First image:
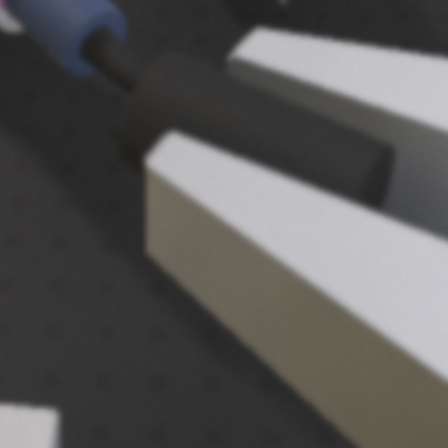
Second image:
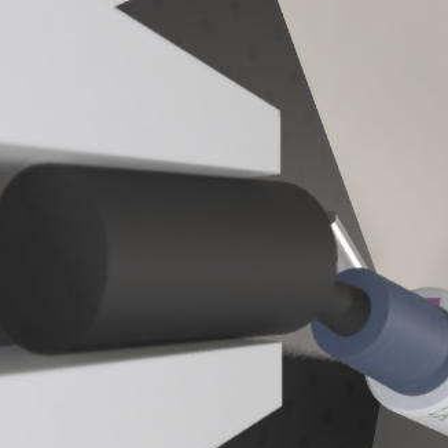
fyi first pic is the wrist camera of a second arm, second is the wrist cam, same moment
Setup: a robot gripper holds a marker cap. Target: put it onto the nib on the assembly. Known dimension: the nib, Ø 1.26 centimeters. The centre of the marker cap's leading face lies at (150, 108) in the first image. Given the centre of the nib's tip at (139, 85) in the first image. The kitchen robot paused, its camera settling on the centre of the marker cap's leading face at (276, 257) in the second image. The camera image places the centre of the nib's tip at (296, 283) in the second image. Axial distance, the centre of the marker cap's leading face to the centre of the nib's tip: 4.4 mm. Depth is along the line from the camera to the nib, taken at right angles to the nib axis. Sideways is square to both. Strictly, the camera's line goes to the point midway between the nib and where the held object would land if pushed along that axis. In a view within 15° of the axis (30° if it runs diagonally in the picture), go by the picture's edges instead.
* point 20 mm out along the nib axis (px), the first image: (231, 173)
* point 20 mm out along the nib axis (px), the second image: (178, 219)
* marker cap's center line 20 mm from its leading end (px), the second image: (148, 258)
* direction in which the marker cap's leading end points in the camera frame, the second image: [0.69, 0.01, 0.73]
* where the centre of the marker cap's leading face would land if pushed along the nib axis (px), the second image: (299, 270)
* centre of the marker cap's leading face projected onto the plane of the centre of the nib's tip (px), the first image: (131, 89)
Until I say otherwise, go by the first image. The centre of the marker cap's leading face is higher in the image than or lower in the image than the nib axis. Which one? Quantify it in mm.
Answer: 1.3 mm lower
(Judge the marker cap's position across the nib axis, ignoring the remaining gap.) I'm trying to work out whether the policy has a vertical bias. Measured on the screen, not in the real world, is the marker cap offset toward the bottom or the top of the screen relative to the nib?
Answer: Bottom
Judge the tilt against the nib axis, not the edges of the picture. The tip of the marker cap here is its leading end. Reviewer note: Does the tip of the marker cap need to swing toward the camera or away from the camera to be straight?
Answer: The tip needs to swing 9° away from the camera.
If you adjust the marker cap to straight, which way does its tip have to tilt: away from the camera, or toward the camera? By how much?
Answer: Away from the camera, 9 degrees
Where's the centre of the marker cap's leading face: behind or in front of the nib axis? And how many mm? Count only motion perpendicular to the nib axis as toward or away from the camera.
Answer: 0.8 mm in front
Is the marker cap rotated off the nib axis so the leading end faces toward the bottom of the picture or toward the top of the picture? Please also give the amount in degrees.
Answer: 18° down
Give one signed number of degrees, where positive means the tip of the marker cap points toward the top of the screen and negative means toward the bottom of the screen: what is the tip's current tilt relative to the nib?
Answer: -18
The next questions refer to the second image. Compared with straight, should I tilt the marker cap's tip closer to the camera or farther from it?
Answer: Closer to the camera.
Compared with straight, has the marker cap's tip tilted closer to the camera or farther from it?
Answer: Farther from the camera.
